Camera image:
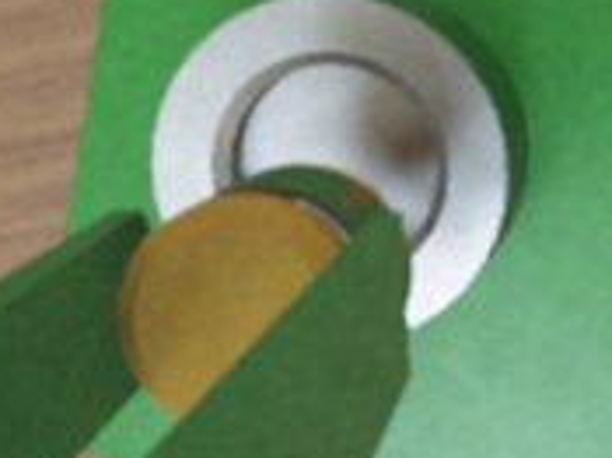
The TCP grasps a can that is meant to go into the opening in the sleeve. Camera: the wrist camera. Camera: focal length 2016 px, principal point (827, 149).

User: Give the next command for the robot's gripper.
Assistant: Shift the can 2 mm left and 6 mm toward the top of the picture. Then slide it straight in.
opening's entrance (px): (329, 170)
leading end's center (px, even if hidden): (311, 266)
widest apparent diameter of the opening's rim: 211 px
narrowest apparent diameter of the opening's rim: 202 px
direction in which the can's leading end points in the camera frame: [0.01, -0.14, 0.99]
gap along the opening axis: 18 mm
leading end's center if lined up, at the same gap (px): (282, 198)
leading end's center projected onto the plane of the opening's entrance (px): (355, 232)
